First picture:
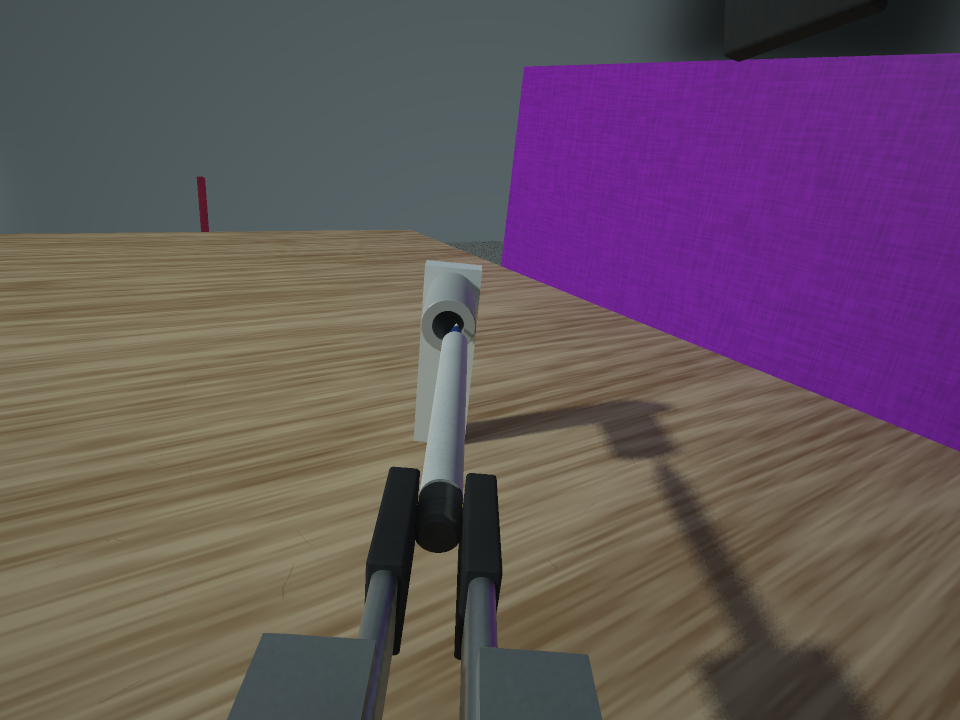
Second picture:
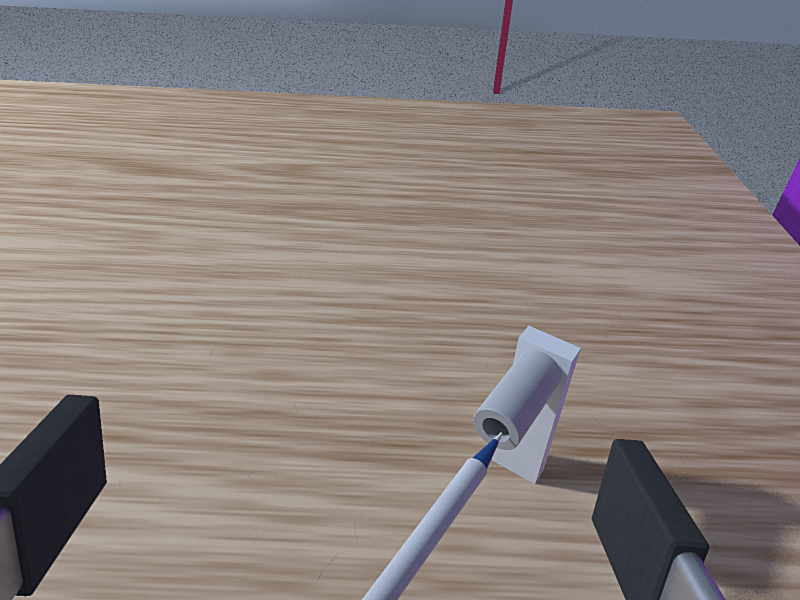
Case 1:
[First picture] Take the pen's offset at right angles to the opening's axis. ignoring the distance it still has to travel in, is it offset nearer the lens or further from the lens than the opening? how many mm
nearer the lens, 1.4 mm
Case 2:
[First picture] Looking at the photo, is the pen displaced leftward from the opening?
No
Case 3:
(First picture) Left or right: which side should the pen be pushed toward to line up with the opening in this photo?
left
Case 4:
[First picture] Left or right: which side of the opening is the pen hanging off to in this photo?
right
